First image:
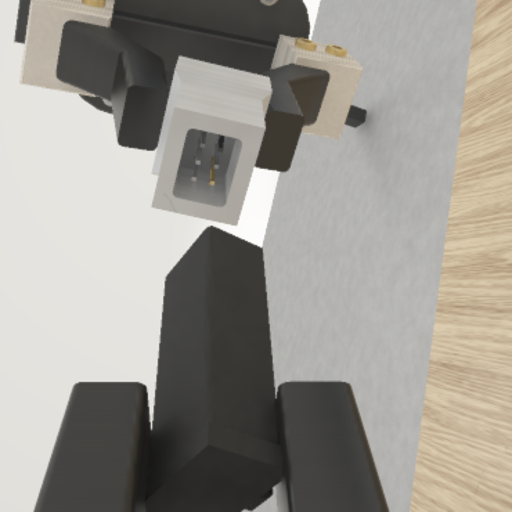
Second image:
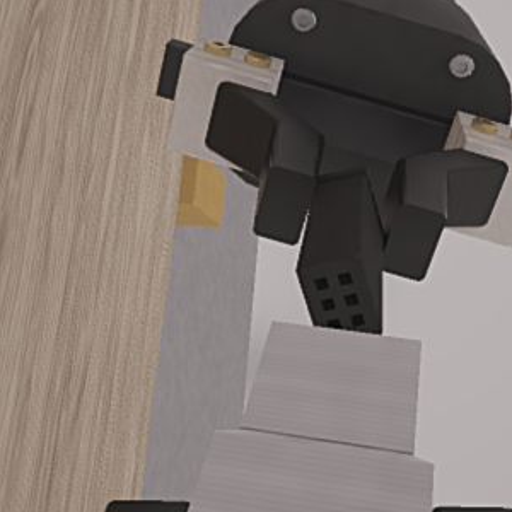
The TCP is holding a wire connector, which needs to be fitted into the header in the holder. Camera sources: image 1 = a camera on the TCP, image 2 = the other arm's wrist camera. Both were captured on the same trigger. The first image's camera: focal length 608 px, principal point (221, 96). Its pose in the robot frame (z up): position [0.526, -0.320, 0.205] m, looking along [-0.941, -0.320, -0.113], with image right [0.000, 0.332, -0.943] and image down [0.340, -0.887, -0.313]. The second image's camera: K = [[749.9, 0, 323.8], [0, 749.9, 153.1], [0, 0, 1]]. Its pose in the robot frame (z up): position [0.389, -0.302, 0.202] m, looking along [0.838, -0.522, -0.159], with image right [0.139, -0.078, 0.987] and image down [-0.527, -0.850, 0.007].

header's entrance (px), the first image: (206, 168)
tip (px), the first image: (213, 262)
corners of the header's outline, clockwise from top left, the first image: (188, 127), (243, 140), (224, 208), (171, 196)
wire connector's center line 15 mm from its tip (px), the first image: (212, 366)
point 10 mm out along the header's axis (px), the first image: (203, 200)
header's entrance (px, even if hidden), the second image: (342, 393)
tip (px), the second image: (339, 302)
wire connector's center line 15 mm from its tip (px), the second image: (345, 246)
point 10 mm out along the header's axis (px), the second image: (355, 322)
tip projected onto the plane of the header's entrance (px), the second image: (315, 419)
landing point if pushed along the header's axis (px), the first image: (216, 197)
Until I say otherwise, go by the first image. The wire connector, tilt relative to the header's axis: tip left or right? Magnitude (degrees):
2.4 degrees left
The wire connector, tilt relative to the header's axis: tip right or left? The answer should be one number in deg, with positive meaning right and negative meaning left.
-2.4
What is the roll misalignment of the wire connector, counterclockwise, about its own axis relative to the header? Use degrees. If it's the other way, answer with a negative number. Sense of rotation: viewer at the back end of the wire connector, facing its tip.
-18.1
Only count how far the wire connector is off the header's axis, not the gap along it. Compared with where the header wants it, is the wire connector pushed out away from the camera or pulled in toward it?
Pushed out
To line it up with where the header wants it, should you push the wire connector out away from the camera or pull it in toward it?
Pull in
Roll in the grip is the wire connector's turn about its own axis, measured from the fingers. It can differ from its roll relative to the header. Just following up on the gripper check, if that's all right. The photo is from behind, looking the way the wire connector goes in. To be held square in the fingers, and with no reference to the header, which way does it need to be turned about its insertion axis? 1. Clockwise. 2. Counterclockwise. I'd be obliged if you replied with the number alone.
2
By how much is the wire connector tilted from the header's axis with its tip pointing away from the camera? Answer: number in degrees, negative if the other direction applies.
-12.8
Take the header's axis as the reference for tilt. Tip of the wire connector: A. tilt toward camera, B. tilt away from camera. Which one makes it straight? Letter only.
B
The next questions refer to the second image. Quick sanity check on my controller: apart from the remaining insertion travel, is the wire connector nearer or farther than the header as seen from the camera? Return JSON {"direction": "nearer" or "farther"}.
{"direction": "farther"}
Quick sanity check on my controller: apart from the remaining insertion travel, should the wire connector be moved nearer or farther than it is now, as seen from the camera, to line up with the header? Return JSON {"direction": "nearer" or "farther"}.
{"direction": "nearer"}
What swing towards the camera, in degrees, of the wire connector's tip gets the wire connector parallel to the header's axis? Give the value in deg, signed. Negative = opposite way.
-12.6
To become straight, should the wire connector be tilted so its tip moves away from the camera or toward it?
It should be tilted so its tip moves away from the camera.
